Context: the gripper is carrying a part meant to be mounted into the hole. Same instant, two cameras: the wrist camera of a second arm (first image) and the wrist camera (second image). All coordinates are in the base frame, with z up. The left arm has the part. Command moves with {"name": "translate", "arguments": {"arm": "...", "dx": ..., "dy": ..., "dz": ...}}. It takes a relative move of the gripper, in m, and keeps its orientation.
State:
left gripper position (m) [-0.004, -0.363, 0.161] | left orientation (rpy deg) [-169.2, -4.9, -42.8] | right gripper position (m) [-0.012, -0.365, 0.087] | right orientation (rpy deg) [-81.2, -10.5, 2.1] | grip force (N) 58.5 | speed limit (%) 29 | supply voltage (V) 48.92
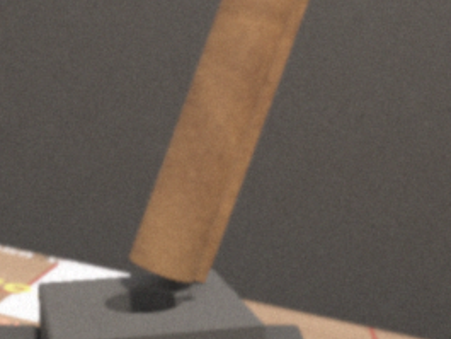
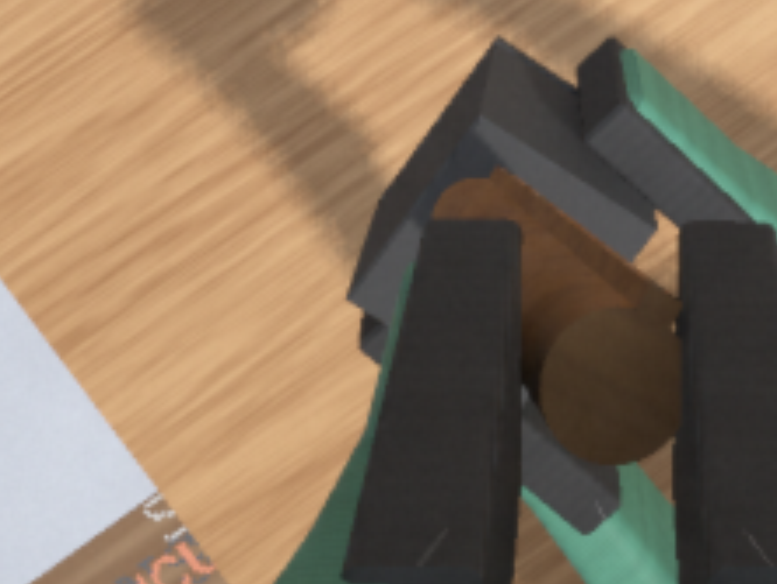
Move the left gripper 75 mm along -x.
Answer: {"name": "translate", "arguments": {"arm": "left", "dx": -0.075, "dy": 0.000, "dz": 0.000}}
